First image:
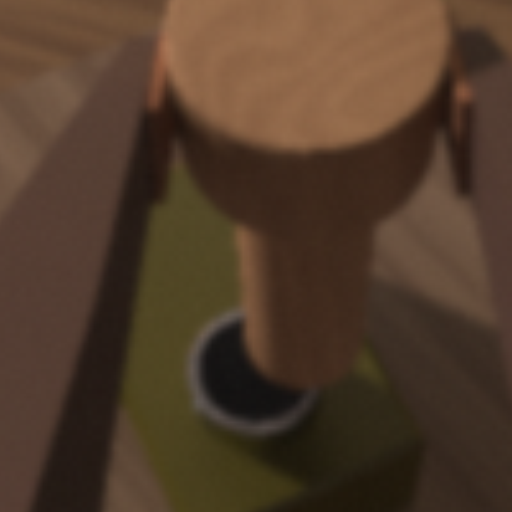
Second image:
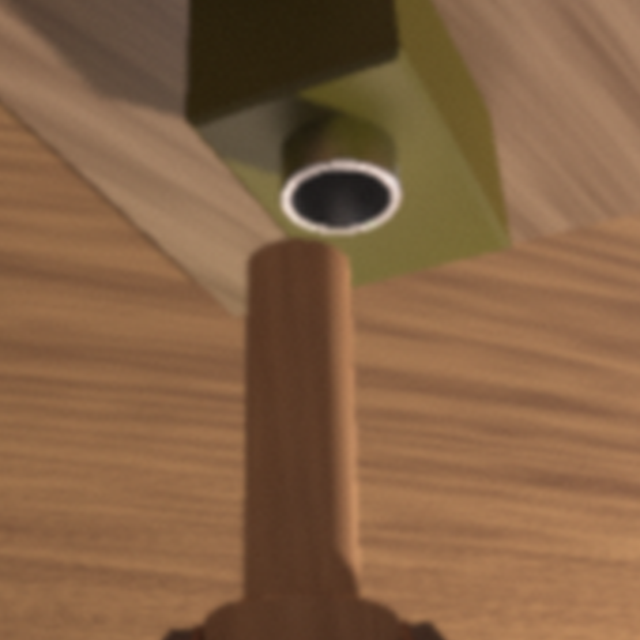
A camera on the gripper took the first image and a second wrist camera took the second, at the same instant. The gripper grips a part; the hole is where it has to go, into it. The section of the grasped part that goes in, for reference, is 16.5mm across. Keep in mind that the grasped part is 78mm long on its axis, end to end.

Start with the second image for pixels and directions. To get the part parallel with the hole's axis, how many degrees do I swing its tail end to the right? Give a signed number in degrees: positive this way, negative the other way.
1
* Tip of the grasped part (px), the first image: [305, 333]
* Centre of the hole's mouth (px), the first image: [255, 368]
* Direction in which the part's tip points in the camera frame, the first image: [0.02, 0.58, 0.82]
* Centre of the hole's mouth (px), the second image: [341, 199]
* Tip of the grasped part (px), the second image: [297, 267]
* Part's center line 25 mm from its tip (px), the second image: [299, 404]
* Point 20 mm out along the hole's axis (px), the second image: [347, 299]
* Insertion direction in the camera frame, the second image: [-0.02, -0.95, 0.30]
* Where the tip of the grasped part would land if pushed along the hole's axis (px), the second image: [295, 199]
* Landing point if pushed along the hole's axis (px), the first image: [306, 368]
